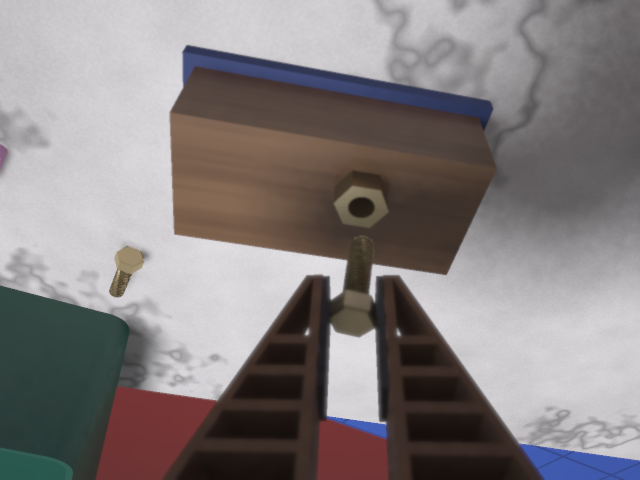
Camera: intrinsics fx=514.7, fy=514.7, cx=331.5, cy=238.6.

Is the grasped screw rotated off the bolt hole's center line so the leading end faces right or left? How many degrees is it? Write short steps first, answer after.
Leading end at [362, 244]
20 mm back along its center line: [353, 308]
If it were straight, that would be at [363, 308]
The difference has a component of 9.5 px left
At about 4.74 px/mm, that's 9.5 / 4.74 = 2.0 mm
Its rear end leans asin(2.0 / 20) = 6° that way, so its leading end points right
=> right, 6 degrees

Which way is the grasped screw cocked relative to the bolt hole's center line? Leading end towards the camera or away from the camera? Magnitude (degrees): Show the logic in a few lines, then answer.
Leading end at [362, 244]
20 mm back along its center line: [353, 308]
If it were straight, that would be at [363, 308]
The difference has a component of 0.2 px away from the camera
At about 3.1 px/mm, that's 0.2 / 3.1 = 0.1 mm
Its rear end leans asin(0.1 / 20) = 0° that way
=> 0 degrees

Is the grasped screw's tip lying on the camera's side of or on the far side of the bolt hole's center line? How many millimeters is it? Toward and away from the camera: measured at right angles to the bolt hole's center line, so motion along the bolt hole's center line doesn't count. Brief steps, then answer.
Leading end at [362, 244], bolt hole at [361, 207]
Gap along the axis ≈ 14.8 mm
Pushed straight in, it lands at [361, 206]
Its miss has a component of 1.3 px towards the camera
Scale that way ≈ 3.01 px/mm
Offset = 1.3 / 3.01 = 0.4 mm
=> camera's side, 0.4 mm

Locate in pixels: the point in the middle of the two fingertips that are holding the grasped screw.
[352, 293]

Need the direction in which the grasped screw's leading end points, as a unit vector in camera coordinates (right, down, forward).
[0.13, -0.67, 0.73]

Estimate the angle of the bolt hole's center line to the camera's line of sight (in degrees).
38 degrees
